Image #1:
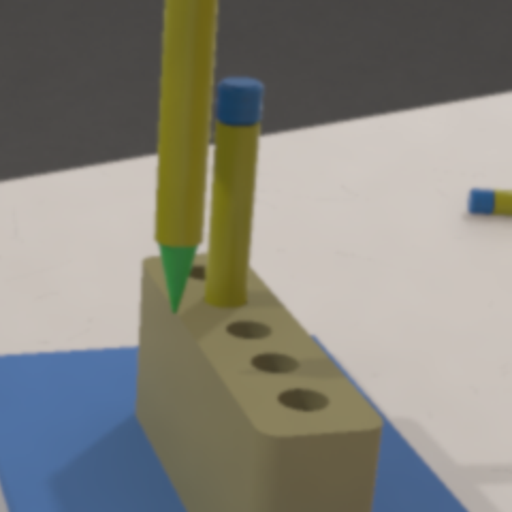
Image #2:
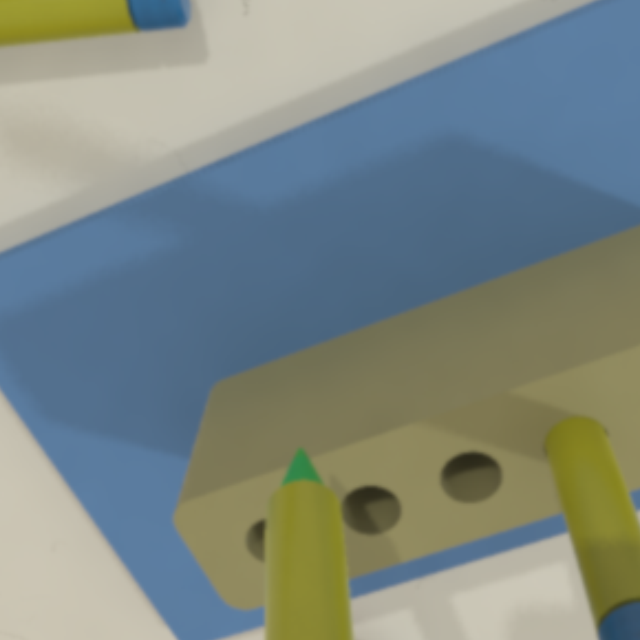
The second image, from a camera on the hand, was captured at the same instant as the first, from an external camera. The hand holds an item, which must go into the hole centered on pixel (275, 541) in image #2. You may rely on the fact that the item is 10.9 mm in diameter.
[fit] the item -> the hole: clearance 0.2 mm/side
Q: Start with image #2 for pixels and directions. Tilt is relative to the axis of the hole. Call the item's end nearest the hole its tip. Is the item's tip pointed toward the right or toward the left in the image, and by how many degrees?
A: Toward the left, 5°
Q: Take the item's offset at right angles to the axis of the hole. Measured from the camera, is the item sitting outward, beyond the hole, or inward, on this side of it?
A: Inward
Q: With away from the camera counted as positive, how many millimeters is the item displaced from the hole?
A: -31.0 mm
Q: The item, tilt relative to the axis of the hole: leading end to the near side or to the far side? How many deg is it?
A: Far side, 1°
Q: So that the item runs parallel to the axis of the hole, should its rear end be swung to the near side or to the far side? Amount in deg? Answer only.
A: Far side, 1°
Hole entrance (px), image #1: (303, 399)
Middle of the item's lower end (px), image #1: (174, 312)
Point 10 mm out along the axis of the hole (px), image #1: (307, 358)
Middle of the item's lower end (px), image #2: (300, 450)
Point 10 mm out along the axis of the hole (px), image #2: (270, 576)
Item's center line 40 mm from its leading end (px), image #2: (308, 620)
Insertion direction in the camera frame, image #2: [0.00, -0.55, 0.83]
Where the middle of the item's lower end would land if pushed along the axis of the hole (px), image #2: (306, 403)
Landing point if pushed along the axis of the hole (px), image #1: (171, 373)
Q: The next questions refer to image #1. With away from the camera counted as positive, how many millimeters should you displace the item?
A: -8.6 mm
